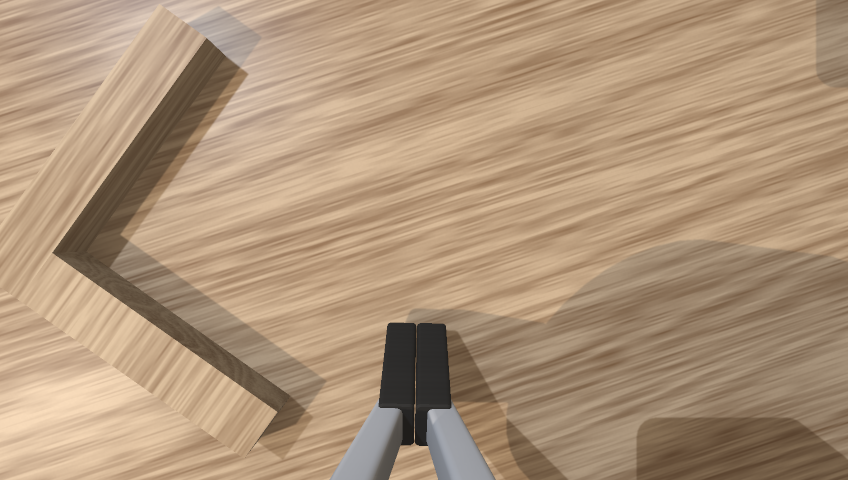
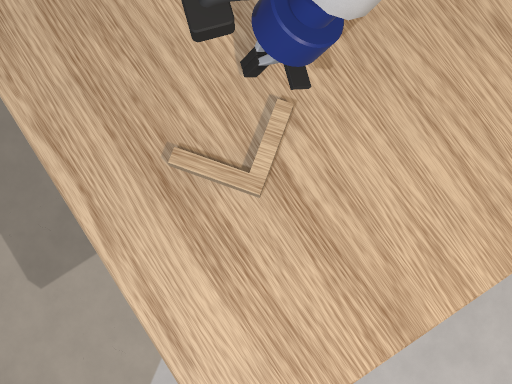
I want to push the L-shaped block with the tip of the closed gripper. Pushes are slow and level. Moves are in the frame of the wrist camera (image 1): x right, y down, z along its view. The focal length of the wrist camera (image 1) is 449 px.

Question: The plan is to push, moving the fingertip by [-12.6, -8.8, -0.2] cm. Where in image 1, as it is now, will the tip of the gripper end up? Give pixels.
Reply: [28, 72]

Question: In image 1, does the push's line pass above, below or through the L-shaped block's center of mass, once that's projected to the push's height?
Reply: Above it

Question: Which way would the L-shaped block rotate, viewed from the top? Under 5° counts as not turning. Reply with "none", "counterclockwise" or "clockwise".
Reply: counterclockwise

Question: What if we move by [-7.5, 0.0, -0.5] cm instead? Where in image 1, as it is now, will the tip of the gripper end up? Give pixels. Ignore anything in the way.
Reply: [179, 345]
